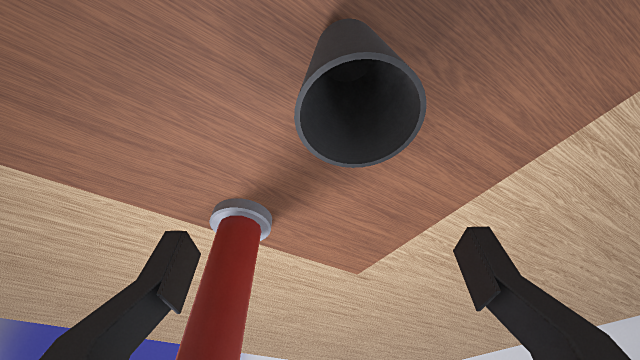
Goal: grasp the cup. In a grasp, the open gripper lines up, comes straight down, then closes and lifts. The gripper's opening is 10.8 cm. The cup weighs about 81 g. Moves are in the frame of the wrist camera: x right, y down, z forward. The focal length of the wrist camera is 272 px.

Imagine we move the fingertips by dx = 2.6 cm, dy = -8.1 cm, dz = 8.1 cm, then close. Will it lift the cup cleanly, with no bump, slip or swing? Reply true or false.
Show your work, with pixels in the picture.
Open fingertips: (284, 103) and (437, 99)
Their height above the table: 8.2 cm
Way in: clear.
The fingers overlap it by 2.9 cm from their tips.
Width at the pads: 7.9 cm
Once gripped, the pads press on it about 5° from head-on.
Weight: about 81 g
Center of mass: (351, 79), 0.4 cm horizontally from the middle of where it's gripped
The pads can hold that.
Answer: true

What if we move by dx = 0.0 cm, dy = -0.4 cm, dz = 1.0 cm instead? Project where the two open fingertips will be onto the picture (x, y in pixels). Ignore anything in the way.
(205, 228) and (447, 224)

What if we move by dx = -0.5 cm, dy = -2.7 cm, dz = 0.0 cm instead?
(182, 177) and (446, 173)

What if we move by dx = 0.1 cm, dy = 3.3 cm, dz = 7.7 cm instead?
(248, 264) and (403, 263)

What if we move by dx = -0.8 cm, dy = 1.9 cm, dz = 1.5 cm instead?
(192, 276) and (424, 273)

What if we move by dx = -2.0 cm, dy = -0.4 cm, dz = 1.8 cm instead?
(171, 224) and (398, 221)

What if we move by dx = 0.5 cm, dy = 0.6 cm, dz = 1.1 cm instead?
(217, 249) and (457, 246)

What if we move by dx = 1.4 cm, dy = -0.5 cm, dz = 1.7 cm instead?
(240, 222) and (470, 219)
